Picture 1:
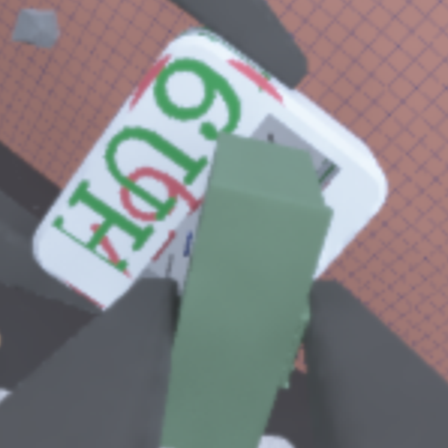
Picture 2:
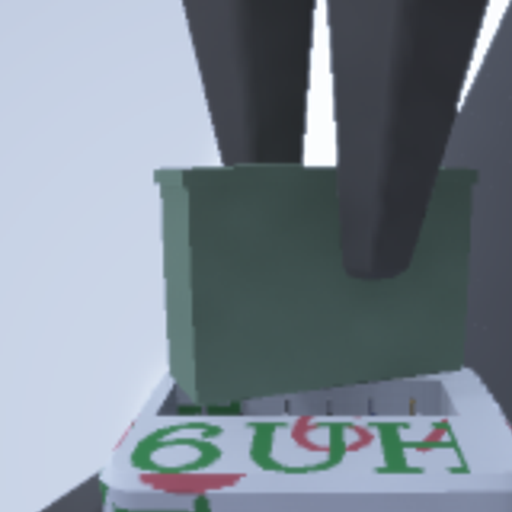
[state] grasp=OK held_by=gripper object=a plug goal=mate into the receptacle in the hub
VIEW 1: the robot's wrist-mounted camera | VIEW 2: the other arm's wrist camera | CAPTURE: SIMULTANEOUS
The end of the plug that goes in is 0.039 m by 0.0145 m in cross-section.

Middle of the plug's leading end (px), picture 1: (235, 250)
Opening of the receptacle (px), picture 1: (230, 230)
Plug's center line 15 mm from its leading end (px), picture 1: (234, 292)
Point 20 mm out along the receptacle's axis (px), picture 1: (227, 283)
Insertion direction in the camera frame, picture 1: [0.01, -0.43, 0.90]
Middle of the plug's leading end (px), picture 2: (318, 372)
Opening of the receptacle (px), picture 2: (307, 396)
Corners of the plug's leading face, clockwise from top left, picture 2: (169, 376), (410, 347), (462, 371), (197, 407)
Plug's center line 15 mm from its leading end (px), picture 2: (318, 266)
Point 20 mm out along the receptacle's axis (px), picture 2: (306, 252)
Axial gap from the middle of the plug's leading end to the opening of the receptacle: 3 mm
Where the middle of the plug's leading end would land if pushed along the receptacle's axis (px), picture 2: (318, 391)
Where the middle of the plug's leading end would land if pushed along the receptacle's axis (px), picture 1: (236, 244)
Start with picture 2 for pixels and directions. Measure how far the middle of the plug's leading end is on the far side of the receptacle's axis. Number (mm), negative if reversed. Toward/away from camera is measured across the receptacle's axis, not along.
2
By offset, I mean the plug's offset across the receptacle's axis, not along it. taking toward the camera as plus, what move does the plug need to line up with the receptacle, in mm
+2 mm
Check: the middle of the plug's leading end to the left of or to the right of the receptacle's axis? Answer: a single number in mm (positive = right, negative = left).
1
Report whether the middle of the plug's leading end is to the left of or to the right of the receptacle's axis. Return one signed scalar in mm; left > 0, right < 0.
-1
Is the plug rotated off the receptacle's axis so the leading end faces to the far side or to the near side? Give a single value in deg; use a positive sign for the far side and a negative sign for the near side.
0
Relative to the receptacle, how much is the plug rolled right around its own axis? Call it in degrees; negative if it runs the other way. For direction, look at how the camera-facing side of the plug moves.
24
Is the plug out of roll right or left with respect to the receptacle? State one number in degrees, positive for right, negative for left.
24
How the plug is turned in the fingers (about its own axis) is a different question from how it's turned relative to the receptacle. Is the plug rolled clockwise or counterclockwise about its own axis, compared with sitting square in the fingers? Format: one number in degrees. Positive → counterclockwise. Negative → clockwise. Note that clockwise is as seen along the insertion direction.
-13
